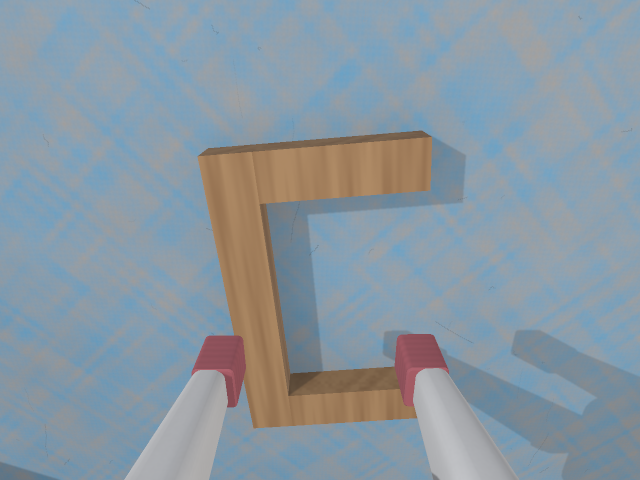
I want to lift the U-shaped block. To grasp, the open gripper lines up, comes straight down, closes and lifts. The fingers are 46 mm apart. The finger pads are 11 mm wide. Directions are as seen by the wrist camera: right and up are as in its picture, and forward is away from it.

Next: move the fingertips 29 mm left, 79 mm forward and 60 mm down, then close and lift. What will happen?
The fingers miss it, and close on air.
